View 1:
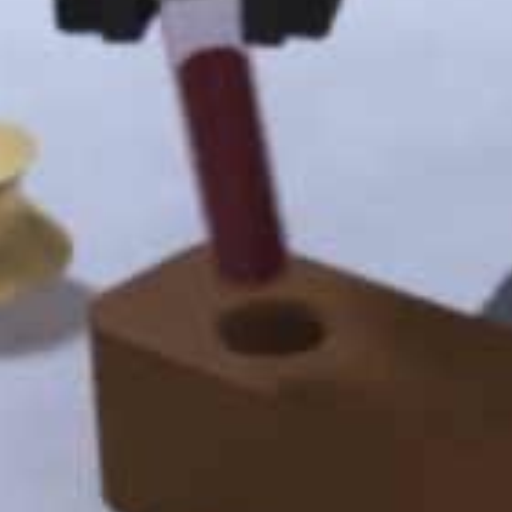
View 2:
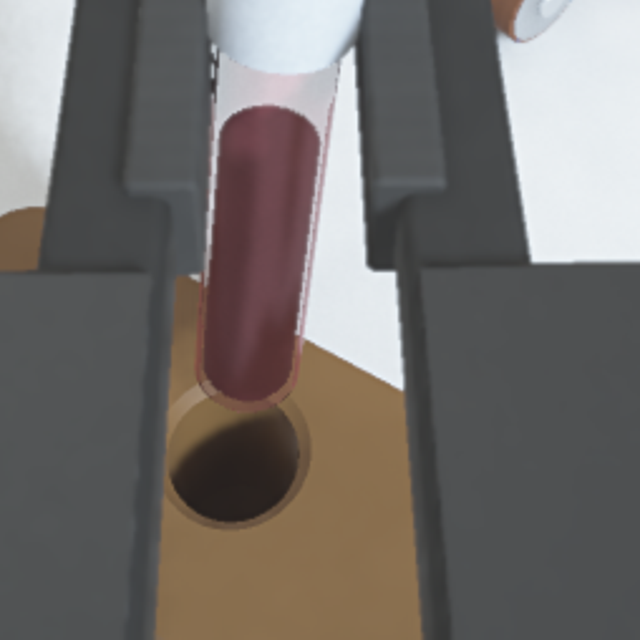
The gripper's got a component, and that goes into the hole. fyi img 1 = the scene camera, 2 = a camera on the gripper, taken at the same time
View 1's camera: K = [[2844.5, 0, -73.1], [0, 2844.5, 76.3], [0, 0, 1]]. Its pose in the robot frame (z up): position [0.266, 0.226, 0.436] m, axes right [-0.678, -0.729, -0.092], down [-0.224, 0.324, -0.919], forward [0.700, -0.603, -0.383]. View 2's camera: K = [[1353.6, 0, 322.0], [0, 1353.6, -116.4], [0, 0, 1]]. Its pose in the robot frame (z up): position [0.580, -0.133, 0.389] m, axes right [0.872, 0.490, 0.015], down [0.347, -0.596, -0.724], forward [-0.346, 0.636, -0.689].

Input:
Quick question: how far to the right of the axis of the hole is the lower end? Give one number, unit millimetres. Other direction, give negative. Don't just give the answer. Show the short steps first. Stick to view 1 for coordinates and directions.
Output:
Lower end at (253, 271), hole at (273, 327)
Gap along the axis ≈ 12.0 mm
Pushed straight in, it lands at (257, 339)
Its miss has a component of 17.2 px to the left
Scale that way ≈ 6.36 px/mm
Offset = 17.2 / 6.36 = 2.7 mm
=> -2.7
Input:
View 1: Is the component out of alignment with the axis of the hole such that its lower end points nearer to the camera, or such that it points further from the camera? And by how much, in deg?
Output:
further, 9°
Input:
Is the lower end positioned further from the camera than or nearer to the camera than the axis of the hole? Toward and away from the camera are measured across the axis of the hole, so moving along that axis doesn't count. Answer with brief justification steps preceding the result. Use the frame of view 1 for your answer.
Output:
View 1: lower end at (253, 271), hole at (273, 327)
View 2: lower end at (246, 370), hole at (233, 449)
Let g be the gap along the axis, d the offset away from view 1's camera, and s the offset to the right in view 1
s ≈ -2.7 mm
In view 1 it looks 8.8 mm out along the axis: 0.88 g + 0.47 d = 8.8
In view 2 it looks 8.6 mm out along the axis: 0.4 g - 0.91 d - 0.1 s = 8.6
Solving: g = 12.1 mm, d = -3.9 mm
=> nearer
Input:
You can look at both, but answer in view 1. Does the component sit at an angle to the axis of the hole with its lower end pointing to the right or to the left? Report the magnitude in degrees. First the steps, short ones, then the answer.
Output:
Lower end at (253, 271)
30 mm back along its center line: (221, 111)
If it were straight, that would be at (244, 95)
The difference has a component of 23.3 px to the left
At about 6.65 px/mm, that's 23.3 / 6.65 = 3.5 mm
Its top leans asin(3.5 / 30) = 7° that way, so its lower end points to the right
=> right, 7°
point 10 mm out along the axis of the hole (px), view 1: (271, 271)
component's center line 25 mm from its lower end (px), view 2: (261, 228)
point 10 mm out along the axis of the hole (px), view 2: (230, 412)
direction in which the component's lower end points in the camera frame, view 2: [-0.09, 0.83, 0.55]
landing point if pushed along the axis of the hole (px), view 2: (248, 415)
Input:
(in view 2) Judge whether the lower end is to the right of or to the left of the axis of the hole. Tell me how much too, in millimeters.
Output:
right, 2.2 mm
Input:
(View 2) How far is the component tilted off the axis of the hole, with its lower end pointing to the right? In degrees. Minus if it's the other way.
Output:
-6
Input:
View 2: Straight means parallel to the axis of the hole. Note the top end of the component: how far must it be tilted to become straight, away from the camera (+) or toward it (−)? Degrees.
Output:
-9°
